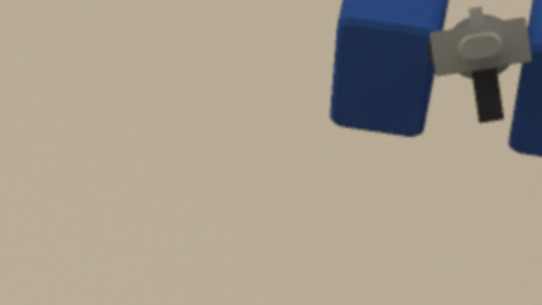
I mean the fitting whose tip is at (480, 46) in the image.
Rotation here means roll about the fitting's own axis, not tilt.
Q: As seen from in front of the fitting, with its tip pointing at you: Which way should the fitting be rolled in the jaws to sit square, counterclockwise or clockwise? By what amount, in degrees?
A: clockwise, 18°
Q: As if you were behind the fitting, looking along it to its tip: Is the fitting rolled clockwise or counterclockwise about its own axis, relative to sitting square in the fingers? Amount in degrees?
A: clockwise, 18°
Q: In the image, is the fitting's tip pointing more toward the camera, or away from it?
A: toward
